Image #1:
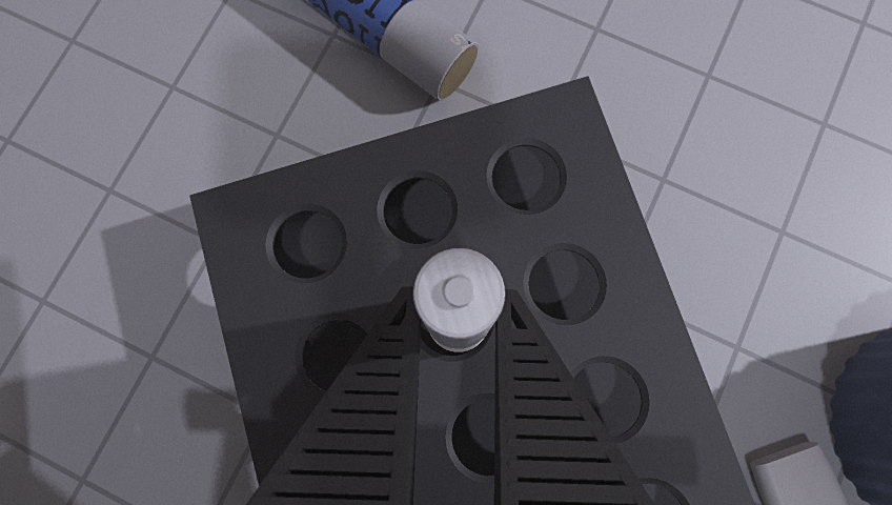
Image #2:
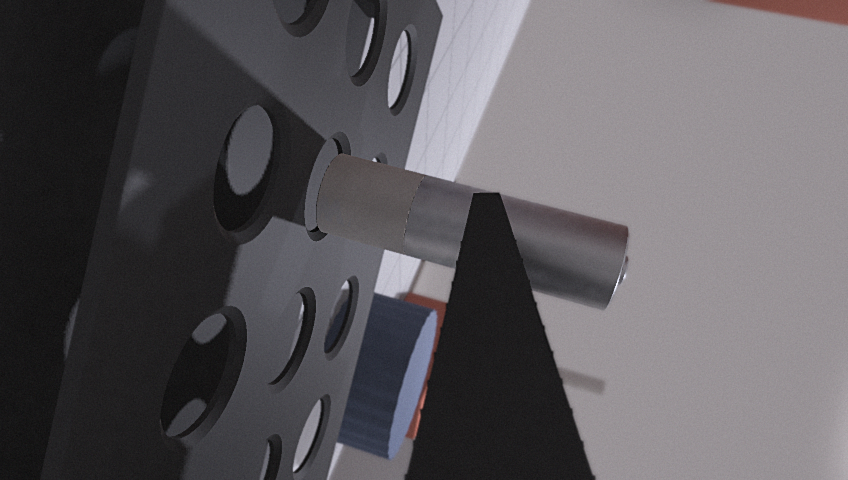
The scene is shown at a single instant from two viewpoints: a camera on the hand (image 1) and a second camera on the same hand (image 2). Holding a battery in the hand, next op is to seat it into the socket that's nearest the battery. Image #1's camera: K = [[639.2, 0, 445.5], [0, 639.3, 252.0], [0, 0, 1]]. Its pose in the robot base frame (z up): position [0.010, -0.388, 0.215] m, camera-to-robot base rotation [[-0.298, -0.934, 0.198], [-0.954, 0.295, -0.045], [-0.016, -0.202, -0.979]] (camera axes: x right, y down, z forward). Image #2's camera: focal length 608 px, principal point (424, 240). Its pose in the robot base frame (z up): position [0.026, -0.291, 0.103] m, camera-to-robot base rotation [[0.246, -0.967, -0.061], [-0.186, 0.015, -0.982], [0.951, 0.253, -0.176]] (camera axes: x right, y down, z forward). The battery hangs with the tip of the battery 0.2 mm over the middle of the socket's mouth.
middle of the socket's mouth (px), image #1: (451, 319)
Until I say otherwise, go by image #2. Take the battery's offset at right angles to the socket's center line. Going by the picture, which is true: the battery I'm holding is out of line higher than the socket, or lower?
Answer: lower
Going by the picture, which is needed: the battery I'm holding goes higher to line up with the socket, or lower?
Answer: higher
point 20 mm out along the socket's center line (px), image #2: (439, 215)
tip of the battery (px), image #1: (458, 321)
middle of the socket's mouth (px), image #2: (329, 187)
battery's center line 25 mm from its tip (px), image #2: (468, 229)
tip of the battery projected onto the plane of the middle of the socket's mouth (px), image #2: (330, 192)
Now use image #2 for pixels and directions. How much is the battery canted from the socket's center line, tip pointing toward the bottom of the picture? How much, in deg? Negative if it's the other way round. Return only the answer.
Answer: 0
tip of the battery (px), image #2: (331, 192)
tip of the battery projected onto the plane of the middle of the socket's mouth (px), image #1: (458, 321)
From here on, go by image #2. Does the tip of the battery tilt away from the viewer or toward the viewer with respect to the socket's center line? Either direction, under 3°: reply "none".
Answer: none
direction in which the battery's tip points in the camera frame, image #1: [0.02, 0.19, 0.98]
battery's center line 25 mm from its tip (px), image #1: (458, 309)
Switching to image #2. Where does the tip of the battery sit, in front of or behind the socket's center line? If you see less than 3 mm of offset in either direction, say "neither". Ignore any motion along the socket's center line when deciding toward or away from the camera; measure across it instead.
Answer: neither
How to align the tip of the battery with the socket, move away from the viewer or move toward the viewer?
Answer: toward
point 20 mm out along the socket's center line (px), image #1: (451, 309)
